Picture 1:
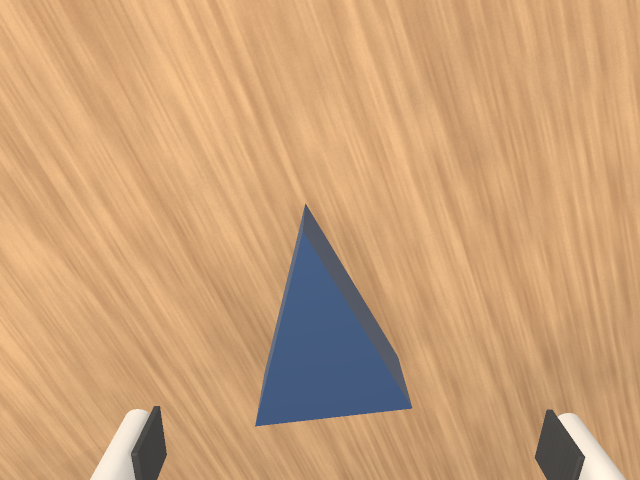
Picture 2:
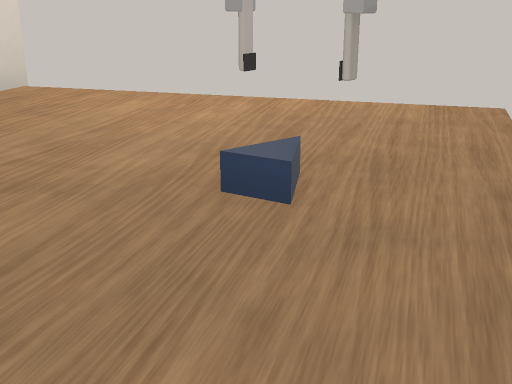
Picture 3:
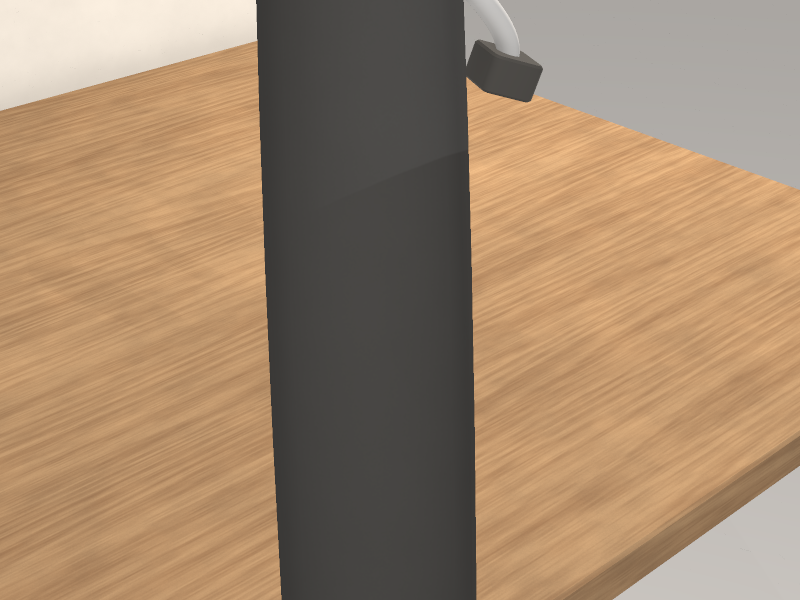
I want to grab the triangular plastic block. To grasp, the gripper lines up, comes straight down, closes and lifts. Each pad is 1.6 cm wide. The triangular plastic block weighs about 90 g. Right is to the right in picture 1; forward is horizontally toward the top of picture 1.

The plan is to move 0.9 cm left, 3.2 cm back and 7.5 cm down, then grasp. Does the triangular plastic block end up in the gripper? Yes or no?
Yes
